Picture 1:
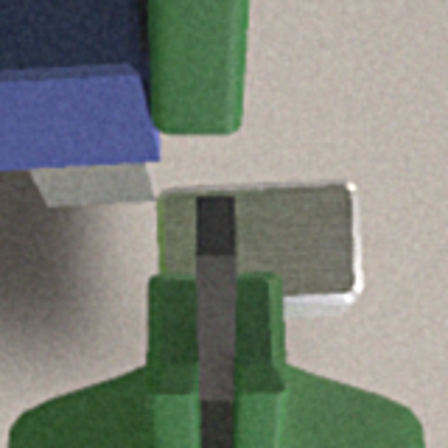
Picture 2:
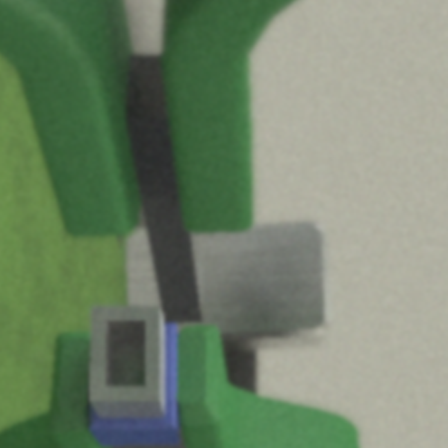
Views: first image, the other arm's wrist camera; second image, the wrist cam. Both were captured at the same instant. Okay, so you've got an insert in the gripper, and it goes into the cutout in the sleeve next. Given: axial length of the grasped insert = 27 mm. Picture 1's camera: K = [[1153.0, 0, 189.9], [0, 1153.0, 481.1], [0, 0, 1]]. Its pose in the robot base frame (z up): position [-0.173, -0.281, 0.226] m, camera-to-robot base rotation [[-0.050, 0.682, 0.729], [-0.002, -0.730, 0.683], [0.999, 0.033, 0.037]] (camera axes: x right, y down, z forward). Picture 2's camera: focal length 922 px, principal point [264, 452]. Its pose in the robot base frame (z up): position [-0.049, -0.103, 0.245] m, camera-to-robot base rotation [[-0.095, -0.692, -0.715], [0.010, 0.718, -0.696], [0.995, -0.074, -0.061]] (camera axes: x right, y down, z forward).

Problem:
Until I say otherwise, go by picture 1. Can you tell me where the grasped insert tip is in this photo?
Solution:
[215, 225]
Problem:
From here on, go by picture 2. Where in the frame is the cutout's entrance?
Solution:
[125, 352]
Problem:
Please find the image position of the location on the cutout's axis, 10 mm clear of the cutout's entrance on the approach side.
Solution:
[116, 329]
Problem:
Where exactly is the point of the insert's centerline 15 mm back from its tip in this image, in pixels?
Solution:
[168, 190]
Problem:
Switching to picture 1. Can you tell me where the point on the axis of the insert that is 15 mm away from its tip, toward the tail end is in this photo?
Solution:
[216, 315]
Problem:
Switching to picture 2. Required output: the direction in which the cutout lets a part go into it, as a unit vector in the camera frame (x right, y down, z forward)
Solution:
[-0.05, 0.17, 0.98]
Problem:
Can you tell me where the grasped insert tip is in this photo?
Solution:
[184, 294]
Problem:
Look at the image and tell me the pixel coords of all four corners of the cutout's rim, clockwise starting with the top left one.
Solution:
[105, 319], [145, 319], [145, 386], [104, 386]
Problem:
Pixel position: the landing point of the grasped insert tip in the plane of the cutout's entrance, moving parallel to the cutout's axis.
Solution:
[189, 348]
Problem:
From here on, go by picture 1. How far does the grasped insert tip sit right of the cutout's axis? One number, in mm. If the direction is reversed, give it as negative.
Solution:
7.9
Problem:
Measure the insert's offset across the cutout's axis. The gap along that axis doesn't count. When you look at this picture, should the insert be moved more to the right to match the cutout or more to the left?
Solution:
left
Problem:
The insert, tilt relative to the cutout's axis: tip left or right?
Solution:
right
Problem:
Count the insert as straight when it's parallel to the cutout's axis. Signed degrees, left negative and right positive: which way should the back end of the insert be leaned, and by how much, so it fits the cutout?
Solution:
+8°
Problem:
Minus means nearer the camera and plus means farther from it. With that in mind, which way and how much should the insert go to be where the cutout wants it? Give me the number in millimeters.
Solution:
+2.4 mm
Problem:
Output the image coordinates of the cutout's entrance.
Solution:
[101, 131]
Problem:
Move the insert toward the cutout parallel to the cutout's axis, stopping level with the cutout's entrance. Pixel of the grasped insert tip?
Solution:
[201, 132]
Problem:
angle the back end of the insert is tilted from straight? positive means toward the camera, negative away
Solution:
+18°
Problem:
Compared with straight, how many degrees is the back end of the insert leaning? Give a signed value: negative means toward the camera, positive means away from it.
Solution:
-18°
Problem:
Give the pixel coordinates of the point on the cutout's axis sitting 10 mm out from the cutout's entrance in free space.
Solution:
[118, 180]
